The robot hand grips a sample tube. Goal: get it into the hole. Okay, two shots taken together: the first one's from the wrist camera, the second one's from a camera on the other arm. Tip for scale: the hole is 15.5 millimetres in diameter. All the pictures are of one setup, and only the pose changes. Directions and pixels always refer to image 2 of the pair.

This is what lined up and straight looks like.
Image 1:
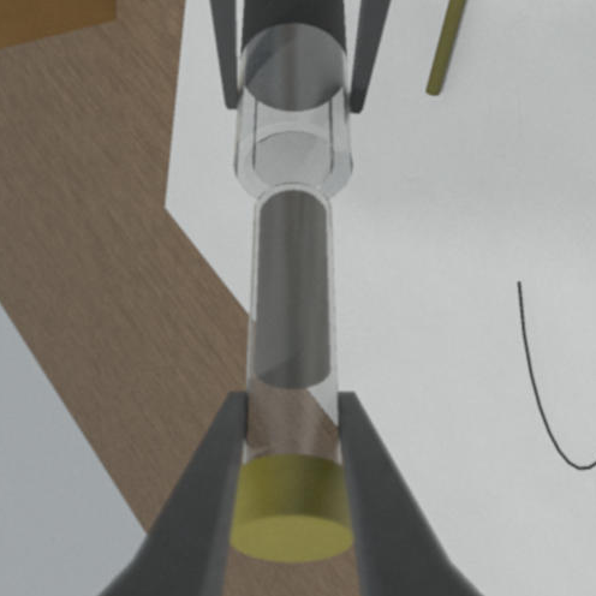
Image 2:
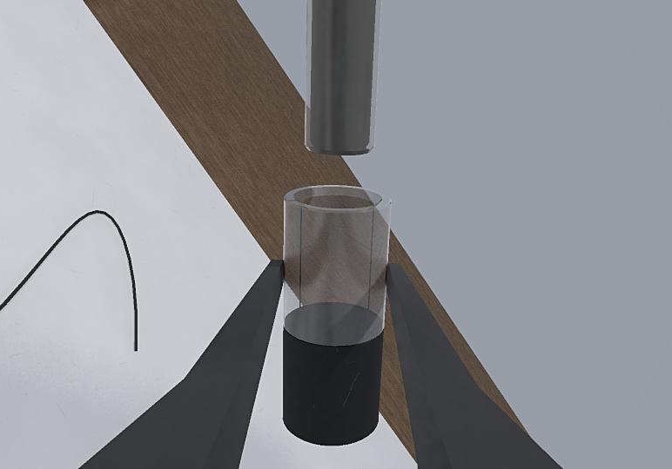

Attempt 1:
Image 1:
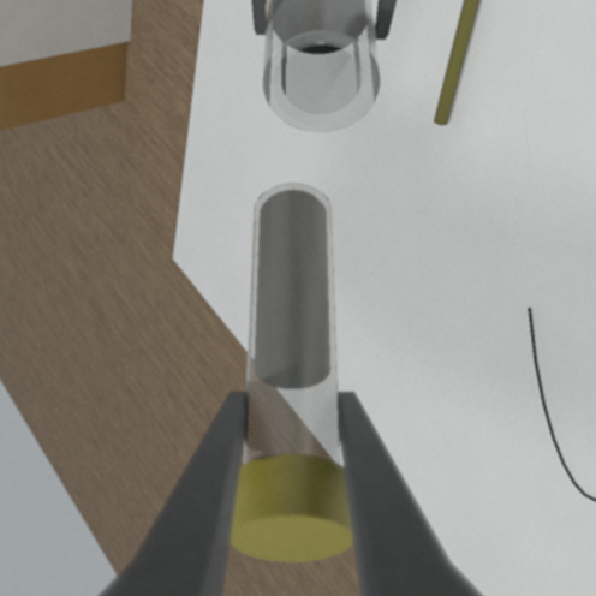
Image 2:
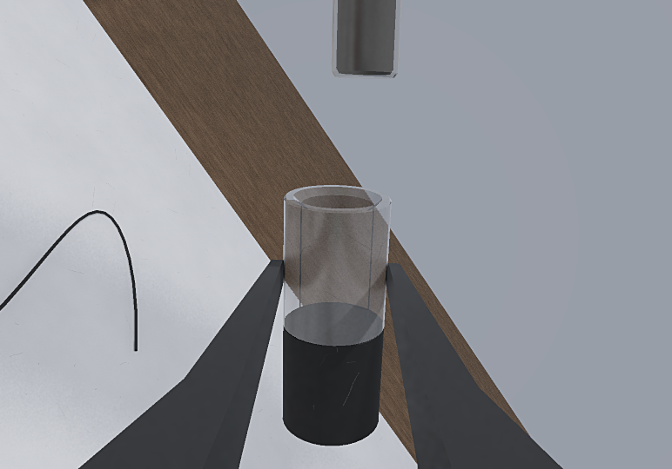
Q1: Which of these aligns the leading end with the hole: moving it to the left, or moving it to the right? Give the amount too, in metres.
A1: Left, 0.0047 m
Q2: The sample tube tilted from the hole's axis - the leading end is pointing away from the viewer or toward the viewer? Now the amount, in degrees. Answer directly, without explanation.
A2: Toward, 6°
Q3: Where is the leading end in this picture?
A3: (364, 77)
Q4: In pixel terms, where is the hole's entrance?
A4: (337, 196)

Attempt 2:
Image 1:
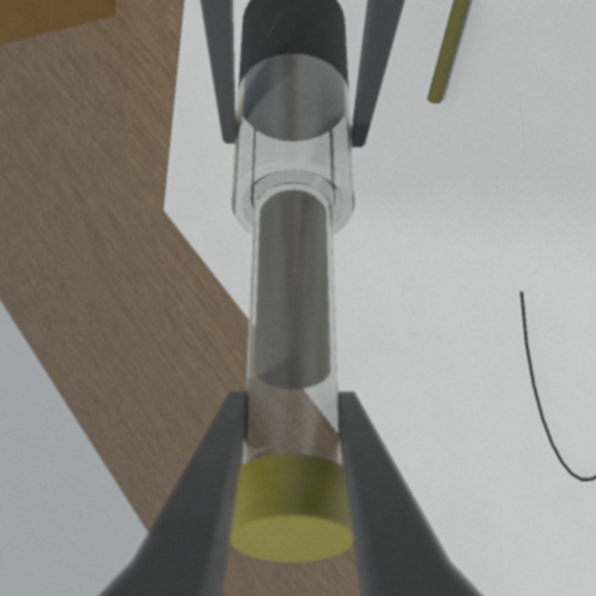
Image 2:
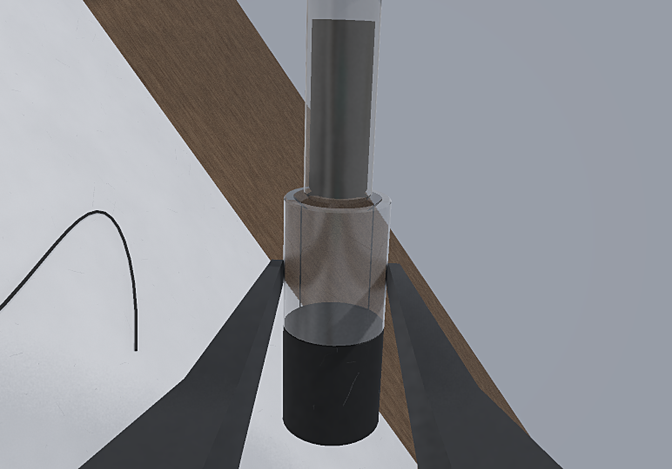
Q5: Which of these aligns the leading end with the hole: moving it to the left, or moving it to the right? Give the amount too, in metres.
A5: 0.0000 m
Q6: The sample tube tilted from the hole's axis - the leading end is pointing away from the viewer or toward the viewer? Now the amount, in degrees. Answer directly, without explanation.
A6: 0°
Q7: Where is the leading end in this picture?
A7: (337, 195)
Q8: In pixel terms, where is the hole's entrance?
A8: (337, 196)

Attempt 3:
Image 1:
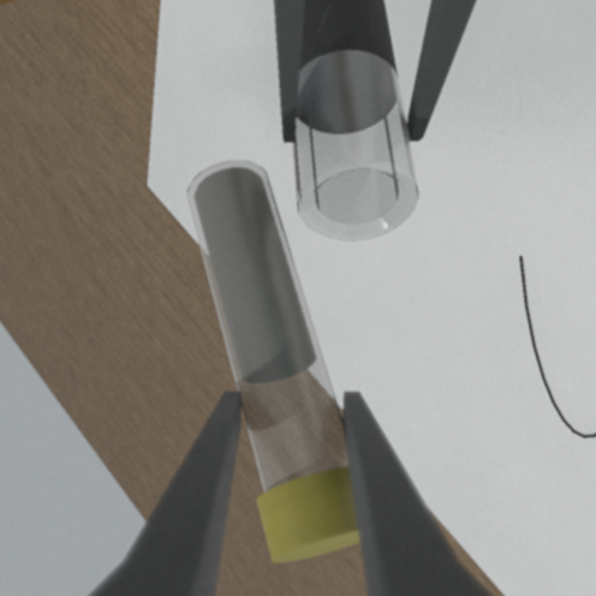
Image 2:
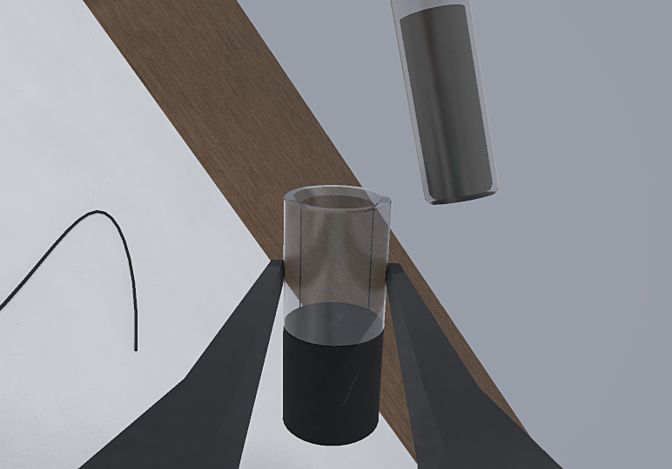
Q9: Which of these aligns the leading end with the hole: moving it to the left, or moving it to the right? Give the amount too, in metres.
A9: Left, 0.0248 m
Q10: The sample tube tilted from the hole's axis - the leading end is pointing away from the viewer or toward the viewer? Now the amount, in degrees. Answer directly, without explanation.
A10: Toward, 9°
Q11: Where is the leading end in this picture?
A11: (462, 198)
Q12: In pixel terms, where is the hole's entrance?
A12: (337, 196)

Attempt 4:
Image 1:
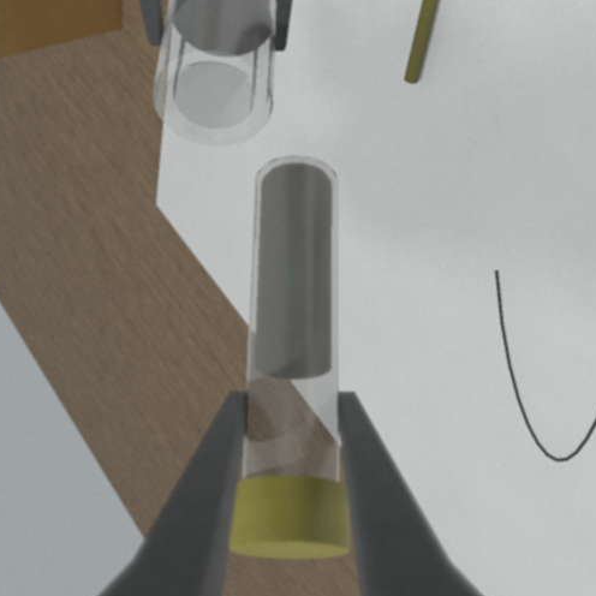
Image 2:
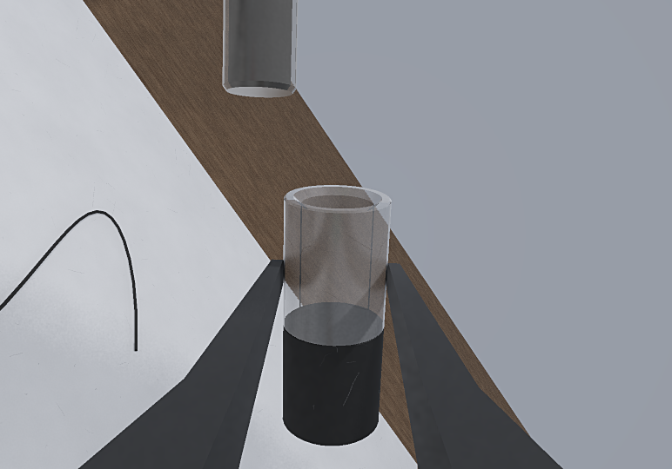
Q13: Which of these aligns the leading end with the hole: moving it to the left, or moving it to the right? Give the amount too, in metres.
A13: Right, 0.0160 m
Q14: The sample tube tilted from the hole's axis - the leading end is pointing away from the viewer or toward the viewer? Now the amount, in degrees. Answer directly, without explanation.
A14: Toward, 14°
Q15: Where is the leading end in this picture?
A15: (259, 92)
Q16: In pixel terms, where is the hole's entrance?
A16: (337, 196)
